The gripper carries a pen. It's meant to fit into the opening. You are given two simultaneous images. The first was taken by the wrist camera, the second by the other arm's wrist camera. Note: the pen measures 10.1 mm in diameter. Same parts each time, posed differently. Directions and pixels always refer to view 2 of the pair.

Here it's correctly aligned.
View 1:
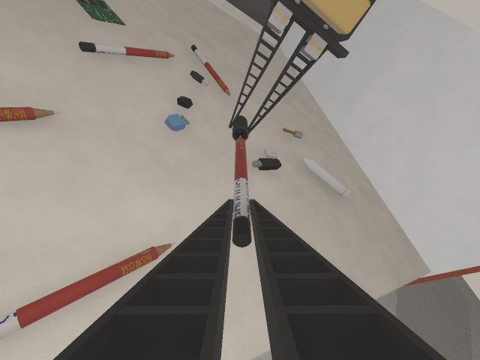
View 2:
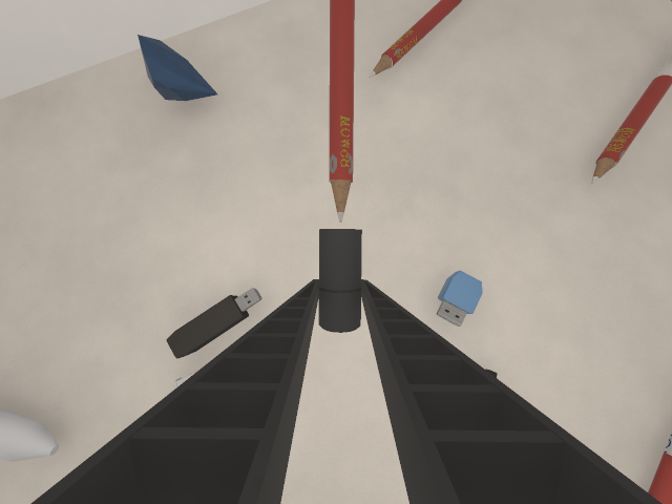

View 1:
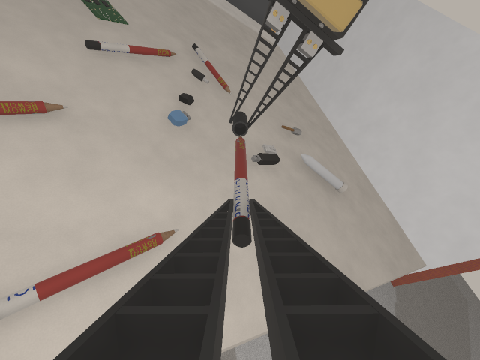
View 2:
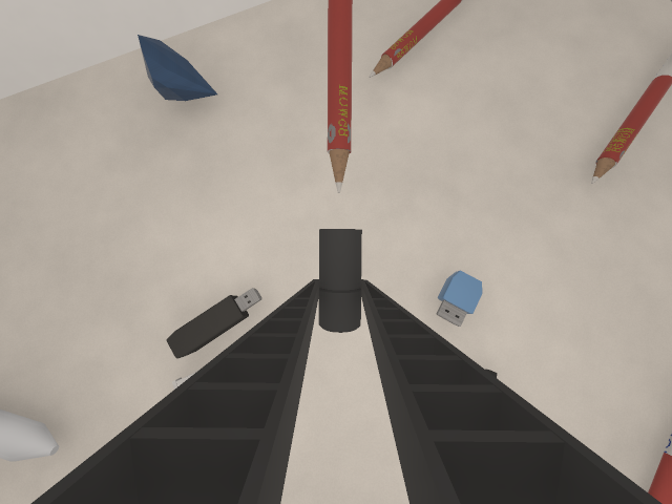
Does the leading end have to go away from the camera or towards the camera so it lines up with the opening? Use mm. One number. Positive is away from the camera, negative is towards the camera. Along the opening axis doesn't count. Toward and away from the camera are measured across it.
-1.4
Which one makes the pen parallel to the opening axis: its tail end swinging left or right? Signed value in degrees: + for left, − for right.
0
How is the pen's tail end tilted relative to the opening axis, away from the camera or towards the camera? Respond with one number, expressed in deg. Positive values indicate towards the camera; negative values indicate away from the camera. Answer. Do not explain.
0
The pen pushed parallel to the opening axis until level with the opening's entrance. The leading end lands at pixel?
x=338, y=229
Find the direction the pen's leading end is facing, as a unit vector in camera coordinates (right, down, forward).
[-0.01, 1.00, 0.06]
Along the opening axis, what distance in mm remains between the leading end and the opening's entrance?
15.5 mm

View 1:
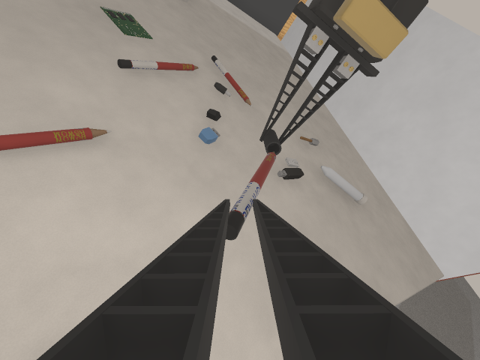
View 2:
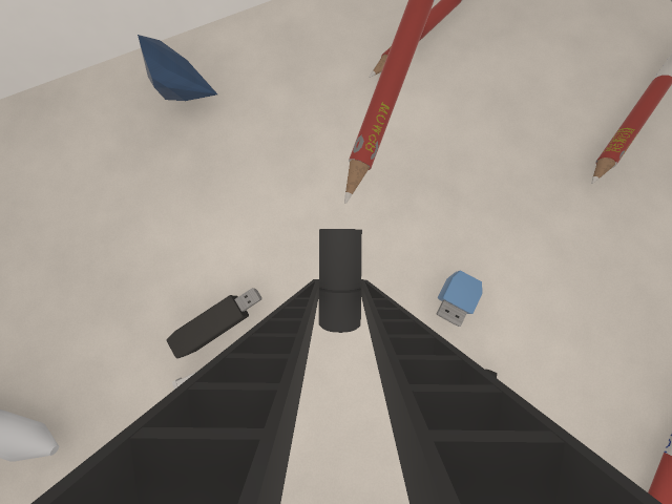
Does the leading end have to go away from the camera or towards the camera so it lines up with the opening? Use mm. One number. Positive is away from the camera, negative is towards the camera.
0.7
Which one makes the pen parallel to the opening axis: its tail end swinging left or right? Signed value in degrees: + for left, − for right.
20
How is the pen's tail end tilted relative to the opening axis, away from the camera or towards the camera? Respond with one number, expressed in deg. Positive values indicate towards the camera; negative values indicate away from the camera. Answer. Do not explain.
-3
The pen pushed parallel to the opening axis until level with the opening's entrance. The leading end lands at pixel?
x=345, y=229
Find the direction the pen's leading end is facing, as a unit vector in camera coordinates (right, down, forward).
[-0.35, 0.94, 0.02]
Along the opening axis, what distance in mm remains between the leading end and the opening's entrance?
11.1 mm

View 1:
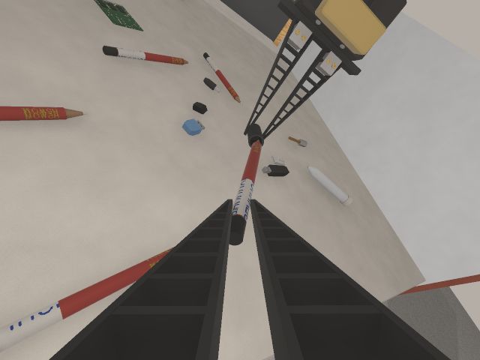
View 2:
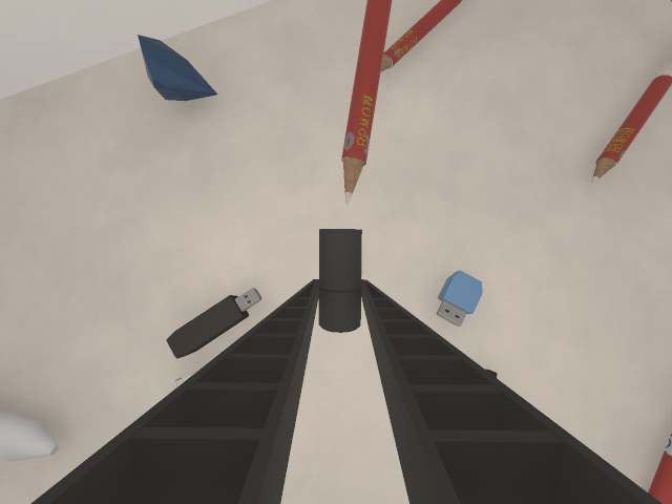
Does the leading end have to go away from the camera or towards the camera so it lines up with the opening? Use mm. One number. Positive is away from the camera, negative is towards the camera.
6.1
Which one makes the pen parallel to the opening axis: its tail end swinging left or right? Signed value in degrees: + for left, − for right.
9
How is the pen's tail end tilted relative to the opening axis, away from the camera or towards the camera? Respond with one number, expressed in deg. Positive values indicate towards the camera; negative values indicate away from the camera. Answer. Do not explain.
-5
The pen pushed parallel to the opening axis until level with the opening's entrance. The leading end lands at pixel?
x=346, y=229
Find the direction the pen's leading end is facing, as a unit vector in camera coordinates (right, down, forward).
[-0.16, 0.99, -0.03]
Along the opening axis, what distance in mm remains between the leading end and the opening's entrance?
10.2 mm
